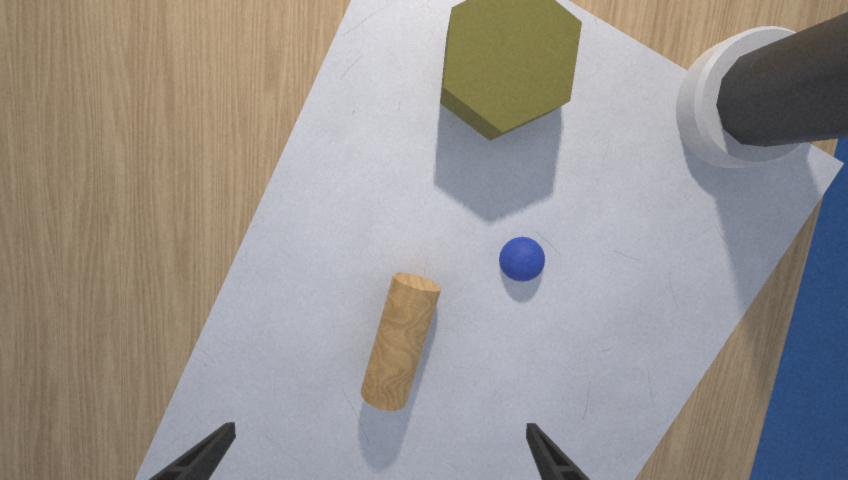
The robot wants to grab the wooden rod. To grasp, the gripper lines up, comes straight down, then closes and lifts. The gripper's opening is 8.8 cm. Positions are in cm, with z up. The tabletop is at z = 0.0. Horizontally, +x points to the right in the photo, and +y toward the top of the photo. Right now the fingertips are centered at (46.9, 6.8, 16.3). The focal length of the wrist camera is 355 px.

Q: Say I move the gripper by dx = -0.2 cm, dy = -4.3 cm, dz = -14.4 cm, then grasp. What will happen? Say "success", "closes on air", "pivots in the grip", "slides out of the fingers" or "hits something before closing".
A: success
